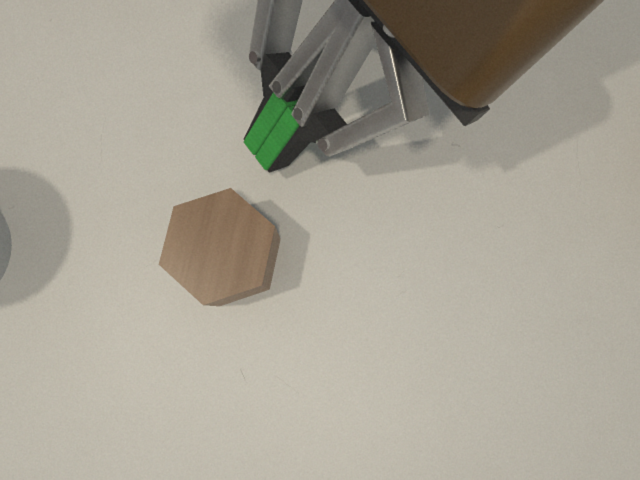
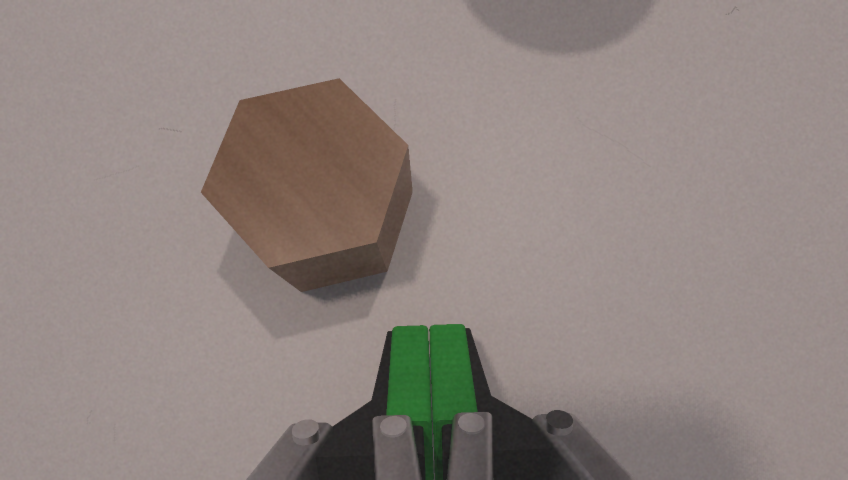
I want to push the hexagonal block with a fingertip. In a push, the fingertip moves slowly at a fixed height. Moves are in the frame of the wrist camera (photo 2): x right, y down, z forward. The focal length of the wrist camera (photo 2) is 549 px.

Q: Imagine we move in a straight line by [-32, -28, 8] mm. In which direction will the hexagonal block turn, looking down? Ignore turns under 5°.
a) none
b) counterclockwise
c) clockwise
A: c

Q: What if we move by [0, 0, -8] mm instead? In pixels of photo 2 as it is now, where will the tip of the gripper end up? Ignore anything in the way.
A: [430, 360]

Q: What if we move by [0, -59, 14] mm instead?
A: [429, 114]

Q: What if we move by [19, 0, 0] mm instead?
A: [510, 353]
